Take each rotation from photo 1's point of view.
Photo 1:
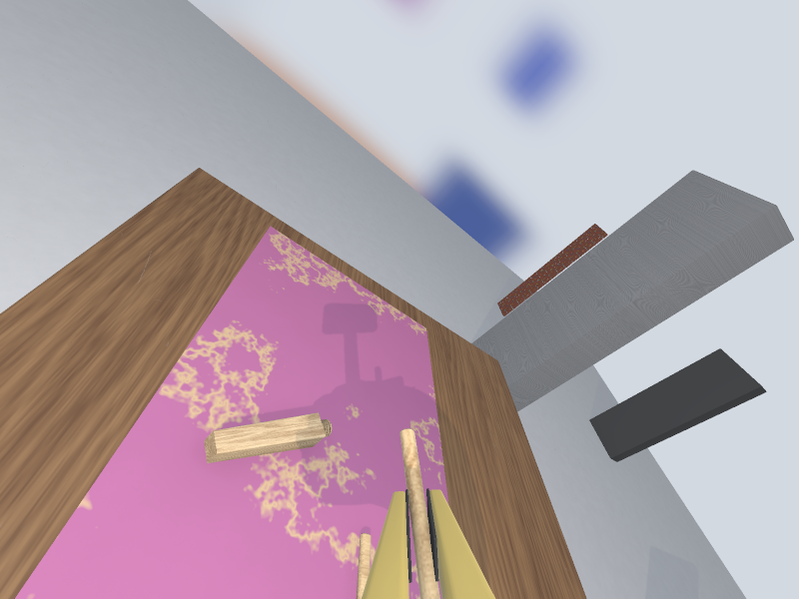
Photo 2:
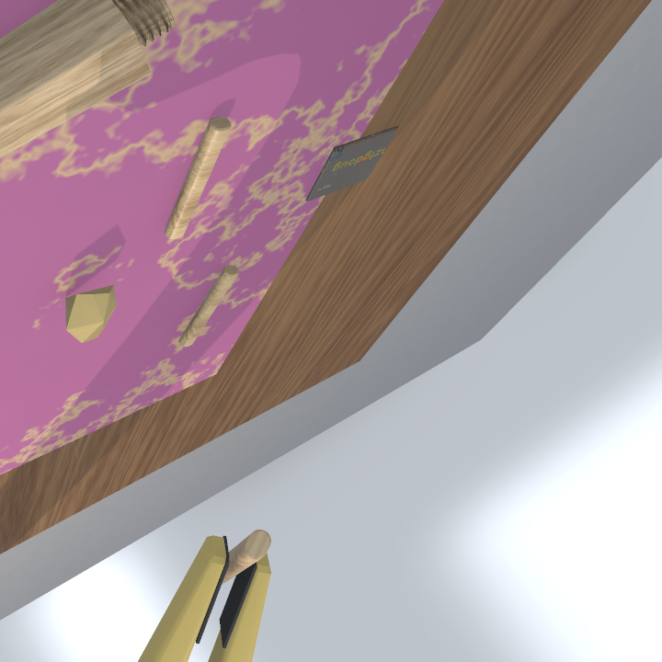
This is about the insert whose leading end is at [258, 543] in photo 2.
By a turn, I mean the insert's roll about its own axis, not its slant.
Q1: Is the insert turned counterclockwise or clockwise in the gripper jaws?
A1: Counterclockwise

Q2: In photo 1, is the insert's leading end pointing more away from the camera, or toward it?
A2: Away

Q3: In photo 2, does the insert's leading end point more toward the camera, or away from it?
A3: Toward
